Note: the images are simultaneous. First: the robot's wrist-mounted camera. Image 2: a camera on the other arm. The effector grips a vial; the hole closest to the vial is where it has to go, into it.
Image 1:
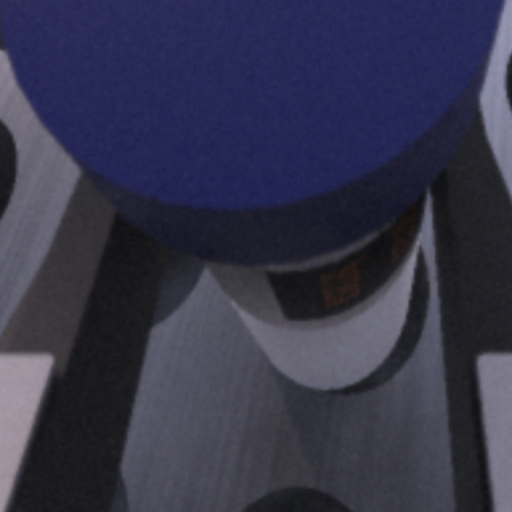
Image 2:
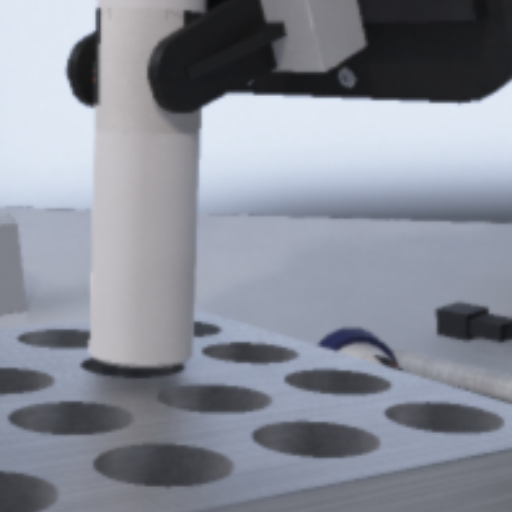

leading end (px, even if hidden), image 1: (329, 281)
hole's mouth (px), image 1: (347, 284)
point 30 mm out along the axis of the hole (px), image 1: (342, 238)
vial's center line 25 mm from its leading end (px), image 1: (322, 243)
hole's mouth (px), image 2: (133, 365)
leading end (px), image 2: (141, 357)
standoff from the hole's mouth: 3 mm
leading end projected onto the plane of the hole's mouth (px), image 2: (141, 367)
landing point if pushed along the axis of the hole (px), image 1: (329, 284)
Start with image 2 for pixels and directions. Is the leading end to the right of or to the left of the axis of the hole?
right
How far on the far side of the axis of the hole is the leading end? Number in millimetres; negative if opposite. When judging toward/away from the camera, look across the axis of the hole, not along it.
-2
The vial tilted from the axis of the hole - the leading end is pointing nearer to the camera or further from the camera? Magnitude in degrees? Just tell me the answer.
0°
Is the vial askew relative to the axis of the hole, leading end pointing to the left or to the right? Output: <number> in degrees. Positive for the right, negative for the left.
0
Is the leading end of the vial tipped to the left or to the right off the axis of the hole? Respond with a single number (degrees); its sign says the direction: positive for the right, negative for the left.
0
